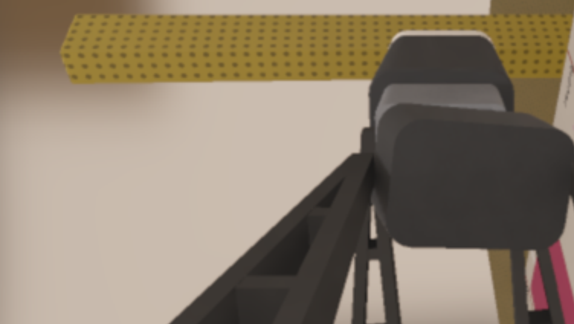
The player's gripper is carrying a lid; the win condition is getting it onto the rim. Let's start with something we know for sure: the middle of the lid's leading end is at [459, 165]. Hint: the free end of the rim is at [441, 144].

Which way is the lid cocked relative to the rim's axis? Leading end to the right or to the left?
left

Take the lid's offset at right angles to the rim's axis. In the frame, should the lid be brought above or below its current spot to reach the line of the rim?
Below

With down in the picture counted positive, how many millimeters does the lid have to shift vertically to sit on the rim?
1.0 mm

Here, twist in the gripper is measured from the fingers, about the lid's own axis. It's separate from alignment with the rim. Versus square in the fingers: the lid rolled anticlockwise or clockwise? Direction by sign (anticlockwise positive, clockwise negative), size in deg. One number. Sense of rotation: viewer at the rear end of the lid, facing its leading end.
-7

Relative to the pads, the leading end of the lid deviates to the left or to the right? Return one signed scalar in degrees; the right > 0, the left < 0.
-17

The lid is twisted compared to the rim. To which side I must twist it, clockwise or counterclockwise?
Counterclockwise

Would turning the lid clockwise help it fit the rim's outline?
No.
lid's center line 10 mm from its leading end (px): [474, 179]
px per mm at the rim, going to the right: 4.7
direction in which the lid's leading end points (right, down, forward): [-0.30, -0.25, 0.92]
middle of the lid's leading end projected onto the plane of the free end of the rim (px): [457, 139]
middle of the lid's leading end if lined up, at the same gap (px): [441, 171]
